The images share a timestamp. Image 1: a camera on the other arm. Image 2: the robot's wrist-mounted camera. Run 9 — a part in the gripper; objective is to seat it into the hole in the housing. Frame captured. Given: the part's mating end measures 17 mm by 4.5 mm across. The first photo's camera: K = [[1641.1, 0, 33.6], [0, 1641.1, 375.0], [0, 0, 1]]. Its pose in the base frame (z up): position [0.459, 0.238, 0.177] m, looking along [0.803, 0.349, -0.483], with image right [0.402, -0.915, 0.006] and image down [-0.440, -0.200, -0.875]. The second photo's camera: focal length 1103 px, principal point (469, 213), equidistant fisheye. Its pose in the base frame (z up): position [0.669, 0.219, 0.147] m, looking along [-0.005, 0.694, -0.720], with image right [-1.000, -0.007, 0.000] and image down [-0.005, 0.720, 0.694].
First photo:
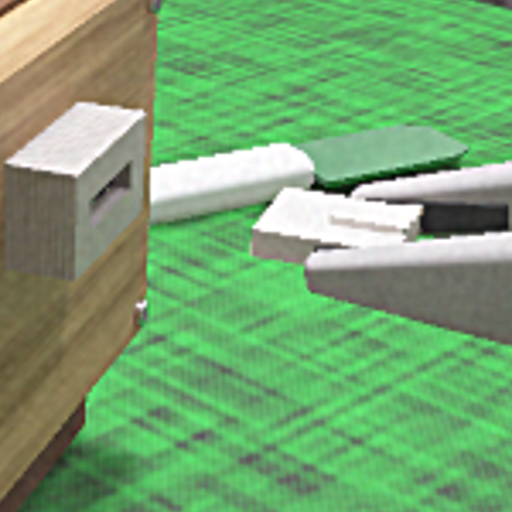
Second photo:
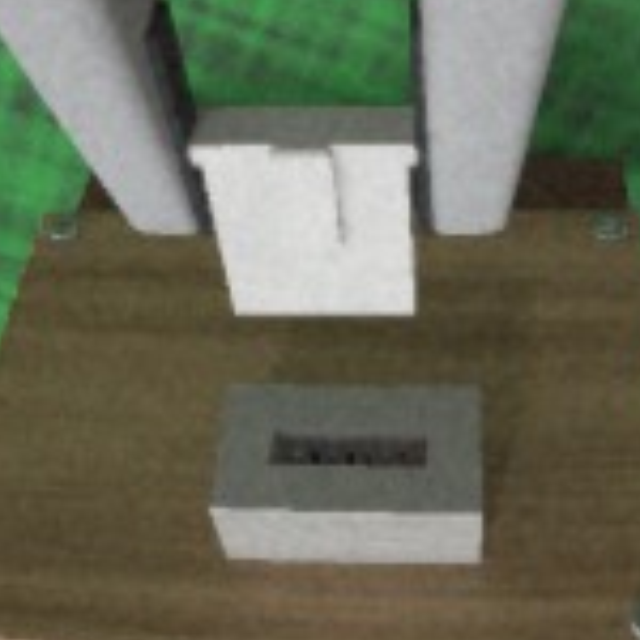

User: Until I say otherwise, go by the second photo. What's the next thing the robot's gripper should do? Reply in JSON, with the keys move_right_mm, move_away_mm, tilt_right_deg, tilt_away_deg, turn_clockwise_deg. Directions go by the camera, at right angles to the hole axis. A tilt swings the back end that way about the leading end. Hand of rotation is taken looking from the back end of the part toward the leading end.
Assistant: {"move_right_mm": 0.0, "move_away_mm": 0.0, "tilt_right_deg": 0, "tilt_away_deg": 0, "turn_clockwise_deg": 0}

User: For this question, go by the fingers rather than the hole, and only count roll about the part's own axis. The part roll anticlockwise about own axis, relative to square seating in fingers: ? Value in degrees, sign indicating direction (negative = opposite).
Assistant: 0

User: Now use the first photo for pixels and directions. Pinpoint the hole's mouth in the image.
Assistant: (111, 194)

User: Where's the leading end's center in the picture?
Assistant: (267, 220)

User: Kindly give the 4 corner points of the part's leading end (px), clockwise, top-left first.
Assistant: (283, 187), (281, 214), (250, 255), (252, 227)

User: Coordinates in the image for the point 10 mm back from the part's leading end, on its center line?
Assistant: (332, 231)

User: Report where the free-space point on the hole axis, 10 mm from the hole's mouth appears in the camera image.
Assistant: (172, 204)

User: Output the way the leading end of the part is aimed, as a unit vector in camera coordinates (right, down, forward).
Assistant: [-0.92, -0.20, 0.34]

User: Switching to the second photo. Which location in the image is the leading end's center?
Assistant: (326, 298)

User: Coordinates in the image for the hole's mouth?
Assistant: (348, 446)

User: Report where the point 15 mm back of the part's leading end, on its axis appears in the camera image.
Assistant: (310, 181)

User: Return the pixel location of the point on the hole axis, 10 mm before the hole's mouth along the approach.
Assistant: (340, 393)

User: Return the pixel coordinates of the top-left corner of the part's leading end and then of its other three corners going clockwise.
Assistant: (242, 280), (416, 281), (415, 316), (236, 315)

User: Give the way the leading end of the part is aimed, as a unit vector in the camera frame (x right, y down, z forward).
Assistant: [0.00, 0.72, 0.69]

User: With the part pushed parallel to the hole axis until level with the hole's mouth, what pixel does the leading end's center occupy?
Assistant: (348, 446)

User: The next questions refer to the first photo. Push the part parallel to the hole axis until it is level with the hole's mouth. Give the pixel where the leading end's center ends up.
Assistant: (111, 194)
